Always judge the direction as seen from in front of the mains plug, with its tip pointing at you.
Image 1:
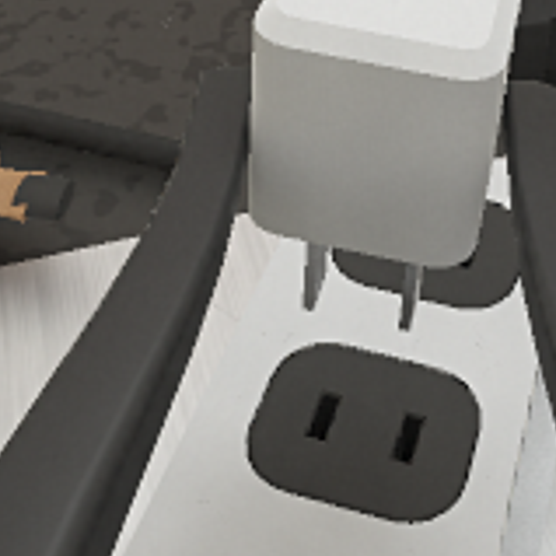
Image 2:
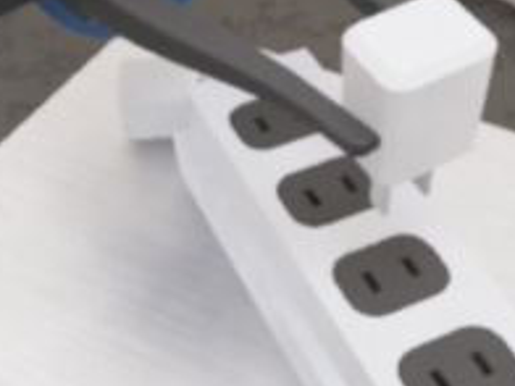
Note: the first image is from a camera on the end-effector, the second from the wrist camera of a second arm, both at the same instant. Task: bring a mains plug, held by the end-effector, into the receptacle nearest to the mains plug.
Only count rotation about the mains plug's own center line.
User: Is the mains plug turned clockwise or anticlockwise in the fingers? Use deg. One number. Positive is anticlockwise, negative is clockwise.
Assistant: 10
